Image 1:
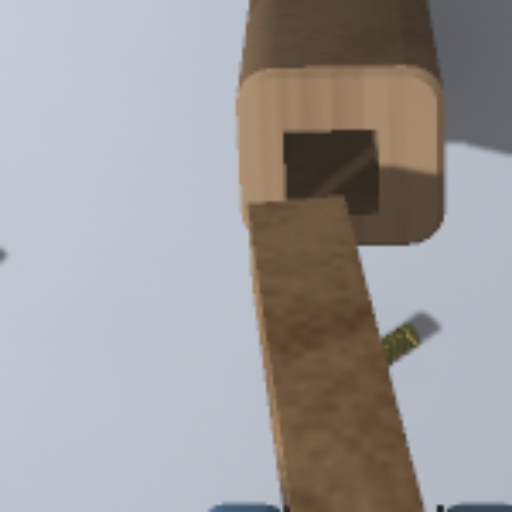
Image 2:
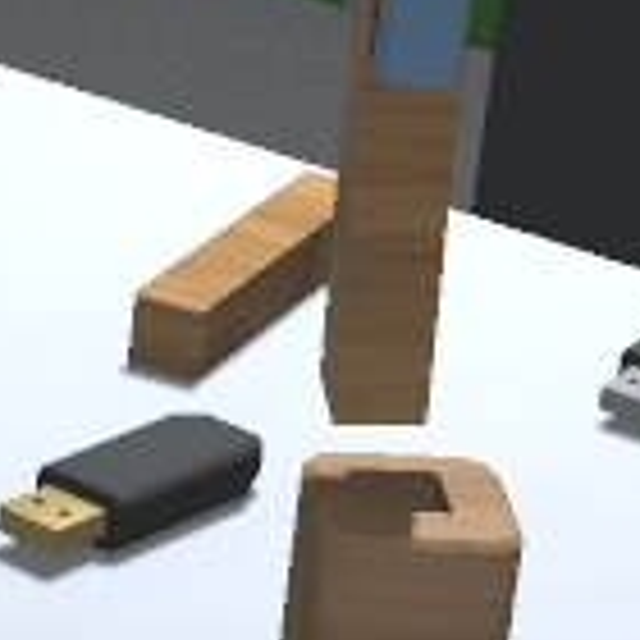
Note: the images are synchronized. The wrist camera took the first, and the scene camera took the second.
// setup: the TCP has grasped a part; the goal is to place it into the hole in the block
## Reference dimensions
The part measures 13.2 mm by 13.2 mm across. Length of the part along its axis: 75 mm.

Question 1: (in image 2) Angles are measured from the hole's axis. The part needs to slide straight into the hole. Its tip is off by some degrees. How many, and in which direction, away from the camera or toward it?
8 degrees, away from the camera.

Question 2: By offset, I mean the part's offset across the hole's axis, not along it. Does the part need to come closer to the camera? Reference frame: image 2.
Yes.

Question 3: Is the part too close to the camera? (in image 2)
No.

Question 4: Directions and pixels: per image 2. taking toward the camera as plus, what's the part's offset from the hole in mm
-4 mm

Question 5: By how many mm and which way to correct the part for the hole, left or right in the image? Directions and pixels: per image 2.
5 mm right

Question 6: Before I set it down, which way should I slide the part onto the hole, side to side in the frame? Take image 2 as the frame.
Right

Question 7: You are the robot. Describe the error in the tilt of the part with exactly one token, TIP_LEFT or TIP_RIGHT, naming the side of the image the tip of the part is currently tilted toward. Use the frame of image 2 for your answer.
TIP_RIGHT

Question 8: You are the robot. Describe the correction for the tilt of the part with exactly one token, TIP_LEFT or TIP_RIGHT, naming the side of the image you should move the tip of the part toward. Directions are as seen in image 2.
TIP_LEFT
